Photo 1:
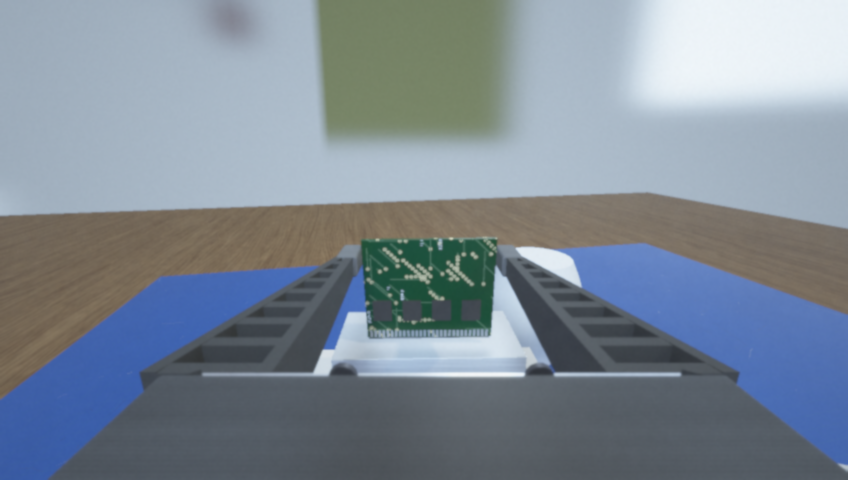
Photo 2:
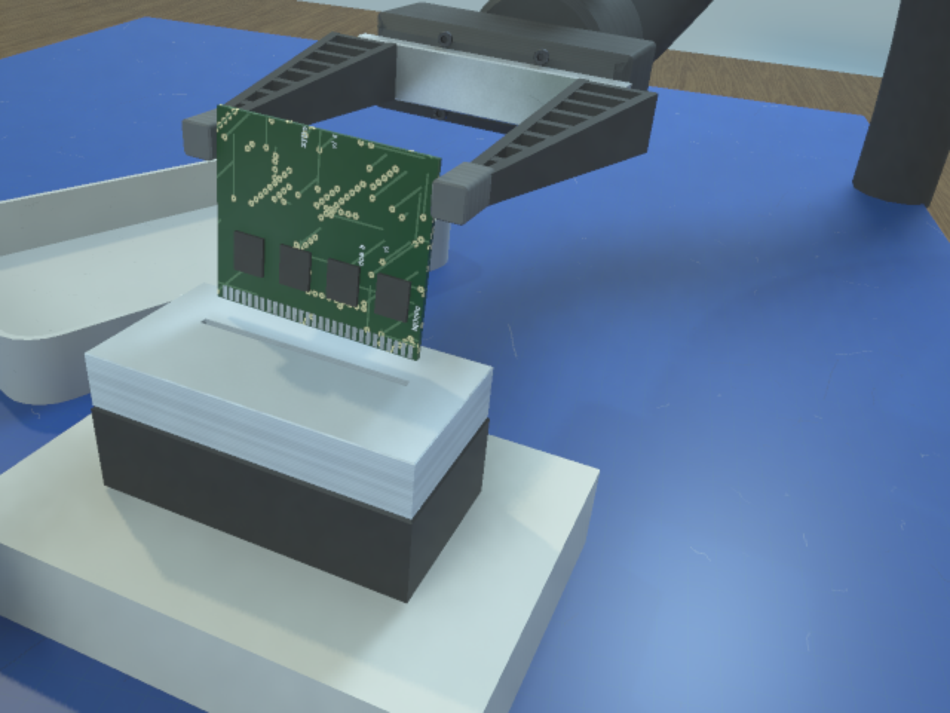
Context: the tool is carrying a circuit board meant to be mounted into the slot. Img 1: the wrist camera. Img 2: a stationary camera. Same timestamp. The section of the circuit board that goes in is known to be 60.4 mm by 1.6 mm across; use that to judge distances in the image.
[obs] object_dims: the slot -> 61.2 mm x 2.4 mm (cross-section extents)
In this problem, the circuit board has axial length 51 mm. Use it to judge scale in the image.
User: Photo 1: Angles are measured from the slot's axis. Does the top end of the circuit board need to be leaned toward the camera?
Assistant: No

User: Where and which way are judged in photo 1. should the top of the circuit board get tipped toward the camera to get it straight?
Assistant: no

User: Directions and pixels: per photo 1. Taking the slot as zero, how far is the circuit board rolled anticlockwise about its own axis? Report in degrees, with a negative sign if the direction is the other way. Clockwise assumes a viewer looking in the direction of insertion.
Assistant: -1

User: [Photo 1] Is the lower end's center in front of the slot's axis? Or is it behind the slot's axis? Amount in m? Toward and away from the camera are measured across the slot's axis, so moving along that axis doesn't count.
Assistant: 0.006 m in front

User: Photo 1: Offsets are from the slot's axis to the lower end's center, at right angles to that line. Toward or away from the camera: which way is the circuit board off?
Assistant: Toward the camera
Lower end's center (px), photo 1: (429, 336)
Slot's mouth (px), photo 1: (429, 336)
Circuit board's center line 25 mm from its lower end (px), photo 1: (429, 291)
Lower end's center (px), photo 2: (314, 327)
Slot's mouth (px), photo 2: (301, 350)
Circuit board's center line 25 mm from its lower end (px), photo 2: (319, 236)
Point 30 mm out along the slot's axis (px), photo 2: (299, 243)
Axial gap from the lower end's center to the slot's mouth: 0.004 m
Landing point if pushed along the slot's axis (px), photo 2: (314, 340)
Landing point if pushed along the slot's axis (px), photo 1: (429, 343)

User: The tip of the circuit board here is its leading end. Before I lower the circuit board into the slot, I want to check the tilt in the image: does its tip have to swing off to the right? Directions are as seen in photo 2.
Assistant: Yes

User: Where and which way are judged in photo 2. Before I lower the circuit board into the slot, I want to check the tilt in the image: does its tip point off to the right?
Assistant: No
